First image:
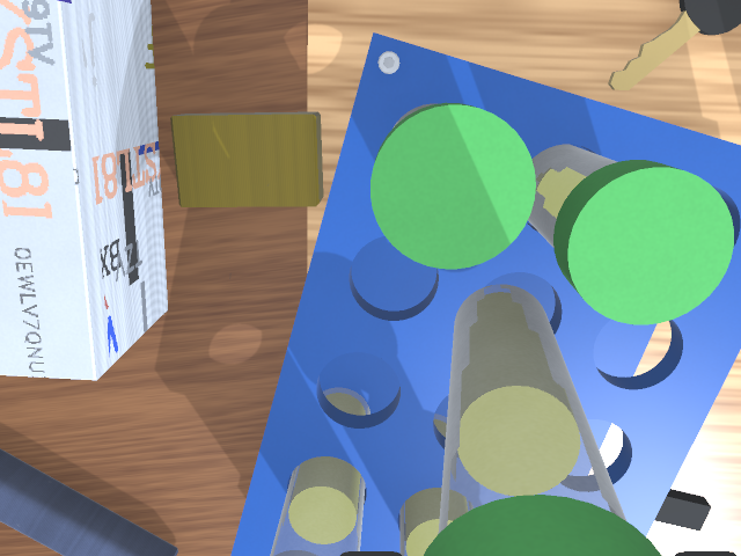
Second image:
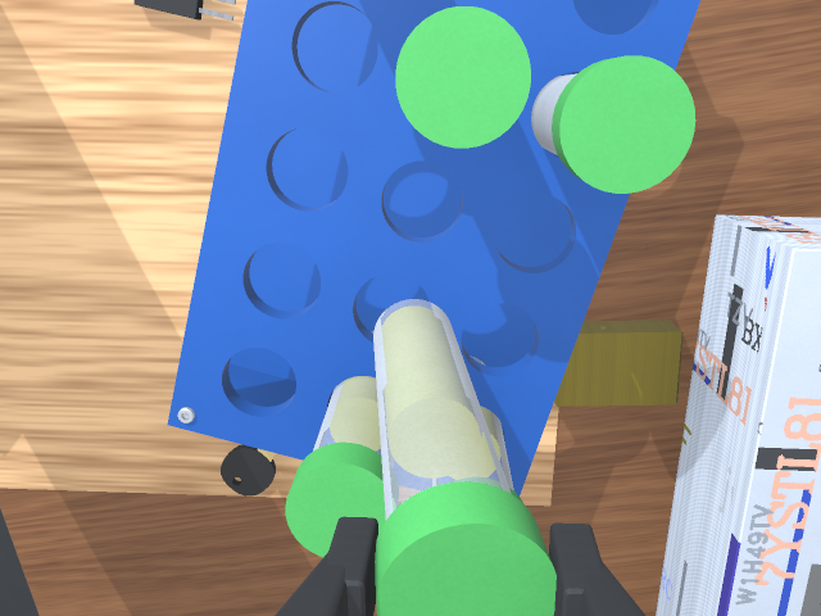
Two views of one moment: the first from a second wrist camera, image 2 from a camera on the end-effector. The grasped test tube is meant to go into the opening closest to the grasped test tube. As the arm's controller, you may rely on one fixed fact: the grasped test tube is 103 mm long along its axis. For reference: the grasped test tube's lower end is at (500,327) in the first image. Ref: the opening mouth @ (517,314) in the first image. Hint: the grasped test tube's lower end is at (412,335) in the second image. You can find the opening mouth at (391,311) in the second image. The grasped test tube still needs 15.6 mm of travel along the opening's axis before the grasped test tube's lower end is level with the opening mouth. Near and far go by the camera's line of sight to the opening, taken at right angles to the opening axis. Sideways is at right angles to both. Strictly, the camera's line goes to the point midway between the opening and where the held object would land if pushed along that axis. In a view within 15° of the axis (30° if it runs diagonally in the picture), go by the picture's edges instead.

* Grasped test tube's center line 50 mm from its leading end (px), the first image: (514,422)
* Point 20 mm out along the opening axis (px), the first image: (532,344)
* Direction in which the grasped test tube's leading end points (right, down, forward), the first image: [0.15, -0.24, 0.96]
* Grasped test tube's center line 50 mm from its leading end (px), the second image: (431,422)
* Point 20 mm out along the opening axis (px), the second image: (387,332)
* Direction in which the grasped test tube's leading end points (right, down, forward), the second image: [-0.07, -0.34, 0.94]
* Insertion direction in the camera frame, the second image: [0.03, -0.29, 0.96]
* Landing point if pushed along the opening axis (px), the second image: (414,318)
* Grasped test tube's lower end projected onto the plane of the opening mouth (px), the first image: (491,306)
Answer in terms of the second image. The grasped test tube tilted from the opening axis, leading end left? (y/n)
Yes
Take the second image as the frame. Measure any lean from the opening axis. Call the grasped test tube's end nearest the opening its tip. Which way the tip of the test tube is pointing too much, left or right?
It points too much to the left.
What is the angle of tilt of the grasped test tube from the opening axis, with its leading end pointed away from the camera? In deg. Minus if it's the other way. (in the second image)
-2.0
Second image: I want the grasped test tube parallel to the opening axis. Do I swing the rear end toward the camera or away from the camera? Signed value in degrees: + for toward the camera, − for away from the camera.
2.0
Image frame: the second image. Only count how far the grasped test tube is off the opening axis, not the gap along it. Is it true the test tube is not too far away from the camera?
No
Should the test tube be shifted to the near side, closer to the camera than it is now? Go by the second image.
Yes
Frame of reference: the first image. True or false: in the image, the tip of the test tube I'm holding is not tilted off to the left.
True
